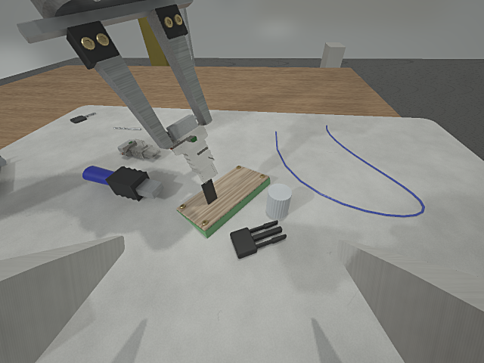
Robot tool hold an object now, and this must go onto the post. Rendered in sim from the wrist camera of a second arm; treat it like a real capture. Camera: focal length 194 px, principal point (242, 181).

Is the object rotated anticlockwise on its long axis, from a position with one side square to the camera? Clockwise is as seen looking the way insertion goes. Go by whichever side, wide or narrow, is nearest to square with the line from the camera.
Yes
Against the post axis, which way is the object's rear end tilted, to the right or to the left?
Left
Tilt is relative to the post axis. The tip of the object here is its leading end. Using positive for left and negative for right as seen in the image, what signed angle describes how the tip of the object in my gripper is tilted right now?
-10°
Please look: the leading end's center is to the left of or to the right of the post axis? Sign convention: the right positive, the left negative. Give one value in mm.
4.8
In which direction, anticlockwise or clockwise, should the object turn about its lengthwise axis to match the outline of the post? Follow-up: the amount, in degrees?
2 degrees anticlockwise
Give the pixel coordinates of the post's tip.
(206, 182)
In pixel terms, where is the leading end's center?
(210, 177)
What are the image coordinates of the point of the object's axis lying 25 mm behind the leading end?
(198, 156)
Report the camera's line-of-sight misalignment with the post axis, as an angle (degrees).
57
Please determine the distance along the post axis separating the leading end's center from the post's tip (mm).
2.0
